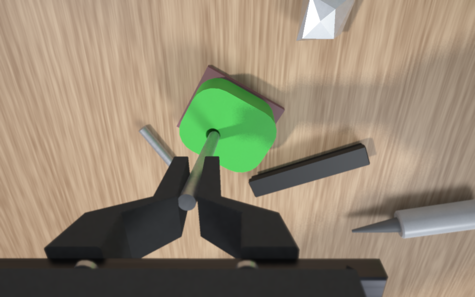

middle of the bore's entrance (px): [212, 135]
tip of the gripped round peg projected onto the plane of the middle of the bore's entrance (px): [214, 135]
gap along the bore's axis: 1.8 mm

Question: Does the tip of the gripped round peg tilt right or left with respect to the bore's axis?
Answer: right

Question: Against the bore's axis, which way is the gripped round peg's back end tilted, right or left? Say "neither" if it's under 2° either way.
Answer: left
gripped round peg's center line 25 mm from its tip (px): [206, 153]
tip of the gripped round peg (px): [214, 136]

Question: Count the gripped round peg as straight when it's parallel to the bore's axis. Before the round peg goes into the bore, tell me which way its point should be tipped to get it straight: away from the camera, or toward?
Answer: Toward
